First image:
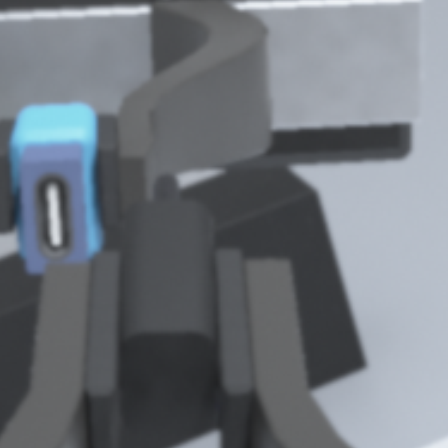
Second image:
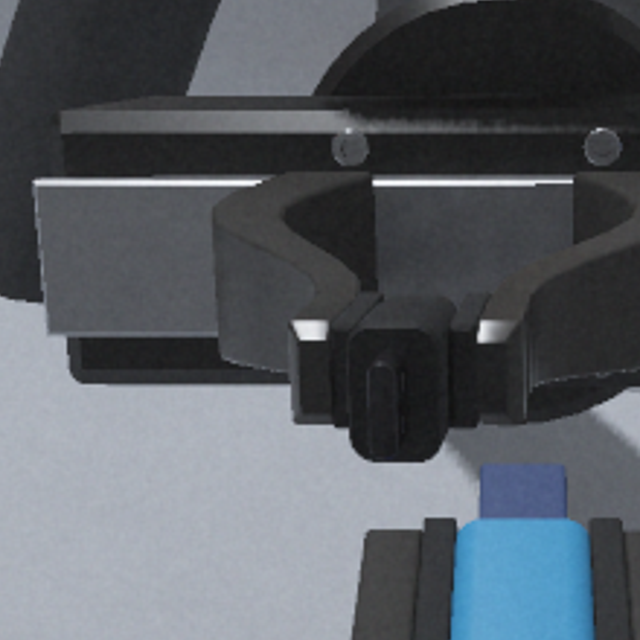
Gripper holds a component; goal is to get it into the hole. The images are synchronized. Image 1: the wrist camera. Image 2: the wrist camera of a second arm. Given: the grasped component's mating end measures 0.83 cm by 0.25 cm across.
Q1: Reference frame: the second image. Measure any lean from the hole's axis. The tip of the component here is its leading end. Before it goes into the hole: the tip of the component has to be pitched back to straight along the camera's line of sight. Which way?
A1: Away from the lens
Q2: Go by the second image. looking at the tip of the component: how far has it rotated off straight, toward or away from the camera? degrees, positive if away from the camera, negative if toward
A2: -20°
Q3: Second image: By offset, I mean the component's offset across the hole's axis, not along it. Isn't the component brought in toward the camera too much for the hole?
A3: Yes
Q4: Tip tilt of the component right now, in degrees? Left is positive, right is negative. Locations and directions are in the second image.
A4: +5°
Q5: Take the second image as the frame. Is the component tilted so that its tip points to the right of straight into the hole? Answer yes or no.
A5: no
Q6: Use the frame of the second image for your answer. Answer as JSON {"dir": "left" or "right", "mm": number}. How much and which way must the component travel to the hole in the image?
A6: {"dir": "right", "mm": 12}
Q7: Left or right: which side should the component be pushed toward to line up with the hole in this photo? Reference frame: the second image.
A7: right
